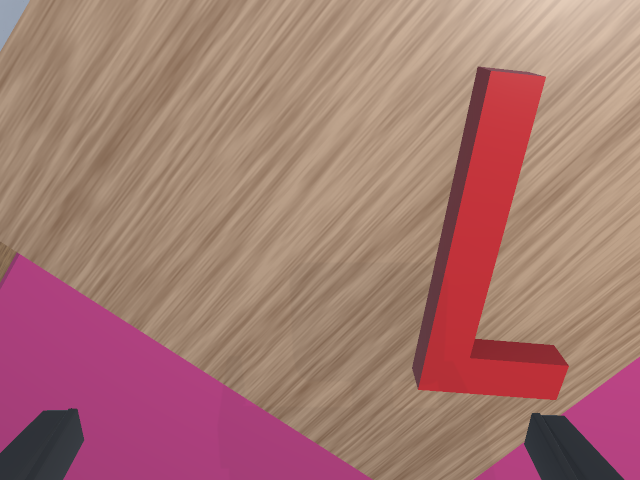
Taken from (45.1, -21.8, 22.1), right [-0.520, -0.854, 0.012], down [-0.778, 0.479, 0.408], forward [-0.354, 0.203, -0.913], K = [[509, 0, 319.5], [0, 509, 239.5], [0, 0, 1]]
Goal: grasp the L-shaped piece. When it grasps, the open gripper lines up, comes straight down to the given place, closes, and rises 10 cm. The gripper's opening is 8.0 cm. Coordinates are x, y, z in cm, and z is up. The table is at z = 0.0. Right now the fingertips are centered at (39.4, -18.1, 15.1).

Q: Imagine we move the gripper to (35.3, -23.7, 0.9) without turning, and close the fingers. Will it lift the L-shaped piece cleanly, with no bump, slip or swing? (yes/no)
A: yes
